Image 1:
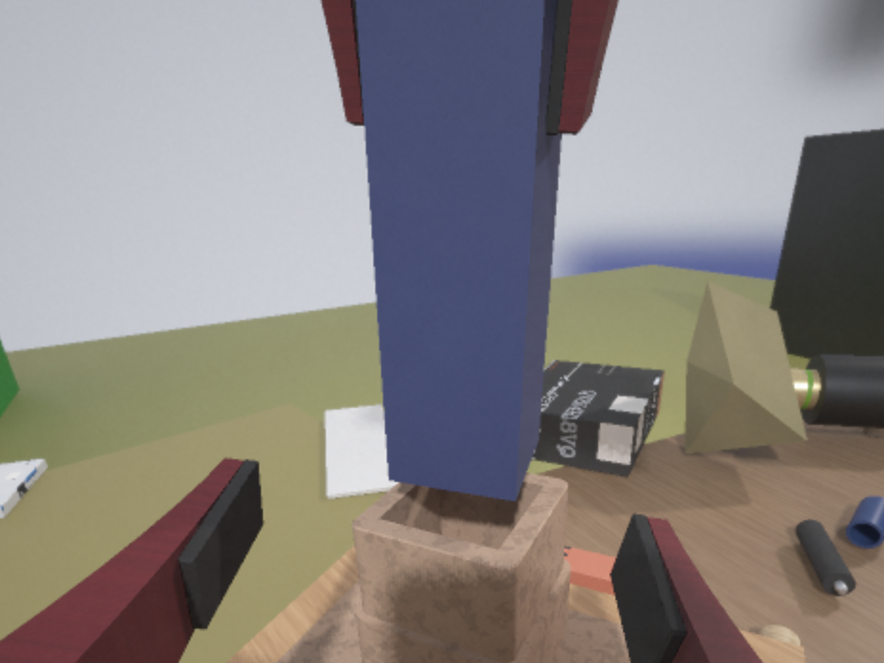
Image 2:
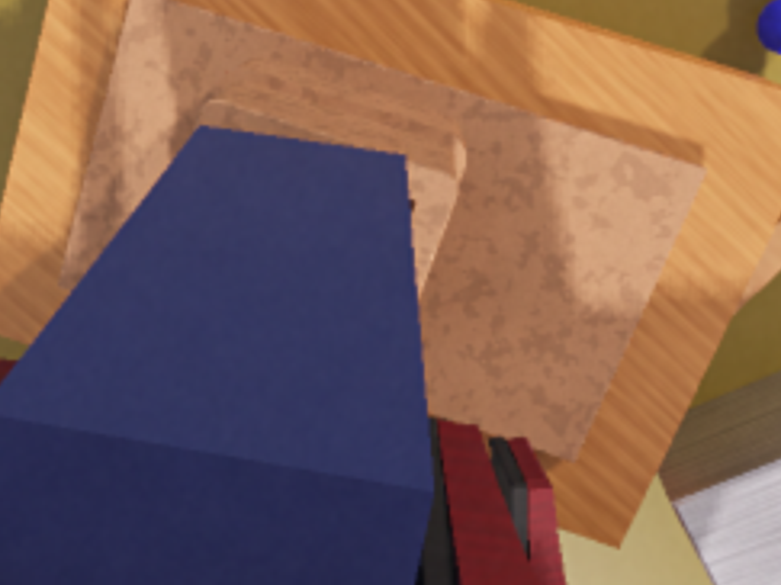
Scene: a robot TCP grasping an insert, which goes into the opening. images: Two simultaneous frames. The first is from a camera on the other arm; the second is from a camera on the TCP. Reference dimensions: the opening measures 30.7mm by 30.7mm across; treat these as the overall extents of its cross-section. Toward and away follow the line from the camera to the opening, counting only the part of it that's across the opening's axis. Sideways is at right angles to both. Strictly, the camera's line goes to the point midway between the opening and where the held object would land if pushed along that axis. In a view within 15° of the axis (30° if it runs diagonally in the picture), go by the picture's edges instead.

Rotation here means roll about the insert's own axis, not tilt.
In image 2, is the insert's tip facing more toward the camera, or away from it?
Away
